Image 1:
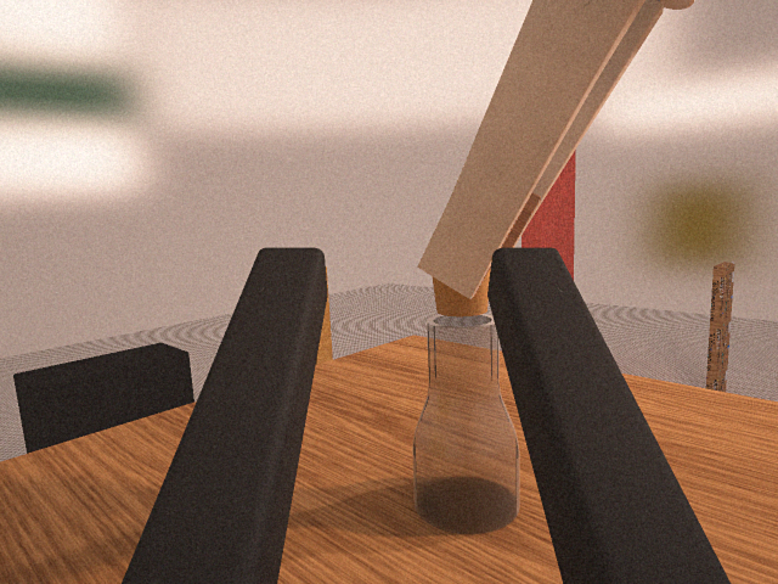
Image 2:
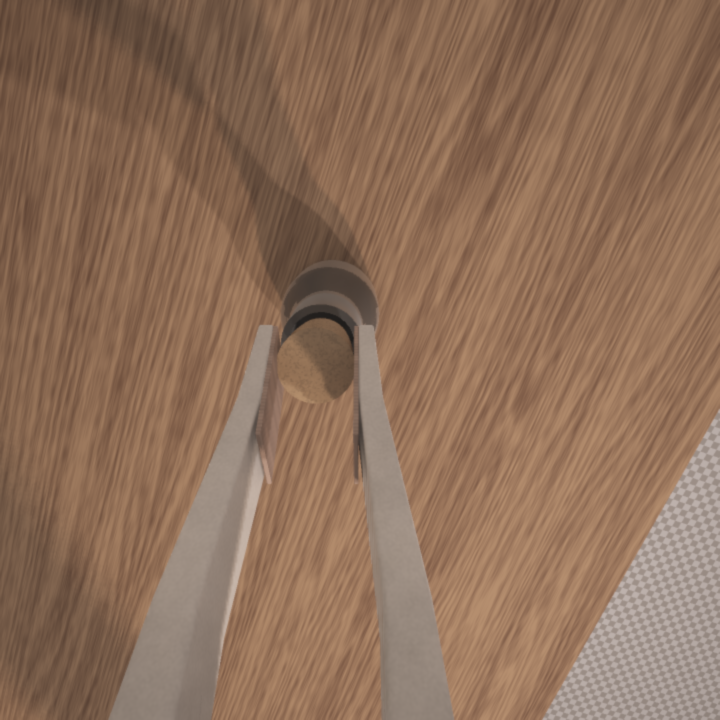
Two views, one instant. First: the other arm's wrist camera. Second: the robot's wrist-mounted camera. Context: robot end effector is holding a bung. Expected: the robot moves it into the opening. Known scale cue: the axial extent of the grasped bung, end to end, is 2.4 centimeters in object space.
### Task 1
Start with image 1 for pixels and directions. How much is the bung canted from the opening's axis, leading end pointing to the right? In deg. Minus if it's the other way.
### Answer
0
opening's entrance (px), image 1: (462, 319)
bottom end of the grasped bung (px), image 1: (462, 311)
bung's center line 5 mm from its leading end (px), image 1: (461, 298)
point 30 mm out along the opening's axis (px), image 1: (460, 243)
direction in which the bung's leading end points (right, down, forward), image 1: [0.05, 0.98, 0.17]
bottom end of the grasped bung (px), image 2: (321, 346)
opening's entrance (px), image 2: (321, 344)
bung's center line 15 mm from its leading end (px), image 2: (318, 358)
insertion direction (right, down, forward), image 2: [0.00, -0.27, 0.96]
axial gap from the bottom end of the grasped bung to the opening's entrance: 3.4 mm
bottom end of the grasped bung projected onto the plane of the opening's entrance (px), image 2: (322, 344)
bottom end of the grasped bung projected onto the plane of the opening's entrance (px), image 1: (462, 319)
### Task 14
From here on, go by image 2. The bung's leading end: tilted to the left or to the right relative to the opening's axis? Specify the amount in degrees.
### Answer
0°
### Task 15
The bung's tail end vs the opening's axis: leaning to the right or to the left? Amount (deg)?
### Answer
0°
